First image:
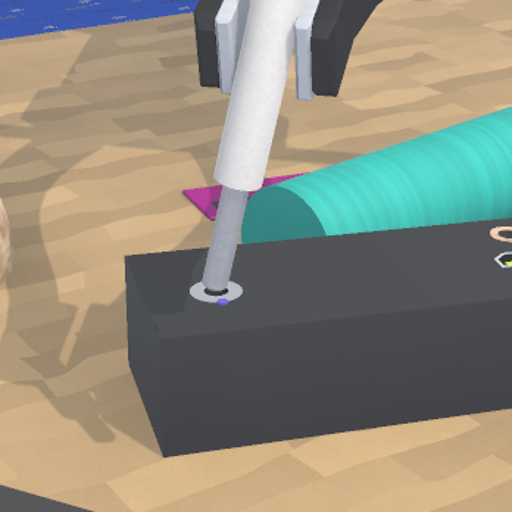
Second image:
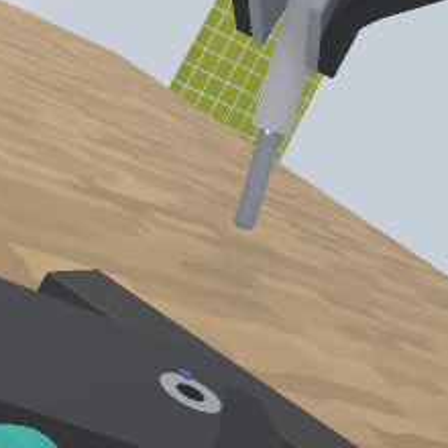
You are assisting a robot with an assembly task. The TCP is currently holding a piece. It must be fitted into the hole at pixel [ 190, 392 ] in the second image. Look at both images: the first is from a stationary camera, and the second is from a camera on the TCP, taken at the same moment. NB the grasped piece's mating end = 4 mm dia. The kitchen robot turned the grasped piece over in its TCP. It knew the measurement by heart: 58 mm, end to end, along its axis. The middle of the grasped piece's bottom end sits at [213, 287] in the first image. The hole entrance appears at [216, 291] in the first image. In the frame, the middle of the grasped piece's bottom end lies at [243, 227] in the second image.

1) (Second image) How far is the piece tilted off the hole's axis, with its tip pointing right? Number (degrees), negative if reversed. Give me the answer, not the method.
12

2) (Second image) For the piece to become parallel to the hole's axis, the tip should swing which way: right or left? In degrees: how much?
12 degrees left

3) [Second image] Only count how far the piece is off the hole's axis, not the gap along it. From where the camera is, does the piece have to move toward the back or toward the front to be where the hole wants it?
front

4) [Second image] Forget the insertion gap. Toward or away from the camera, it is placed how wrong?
Too far away from the camera
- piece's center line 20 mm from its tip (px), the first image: [240, 168]
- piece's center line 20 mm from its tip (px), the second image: [274, 119]
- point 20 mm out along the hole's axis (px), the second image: [258, 259]
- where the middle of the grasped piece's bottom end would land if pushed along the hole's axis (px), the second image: [197, 316]
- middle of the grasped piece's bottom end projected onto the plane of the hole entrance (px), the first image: [214, 384]

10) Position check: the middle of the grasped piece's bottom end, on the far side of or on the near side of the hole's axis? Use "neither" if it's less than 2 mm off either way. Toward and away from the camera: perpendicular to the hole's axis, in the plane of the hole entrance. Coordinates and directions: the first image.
near side

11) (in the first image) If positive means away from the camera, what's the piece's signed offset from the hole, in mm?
-34.5 mm
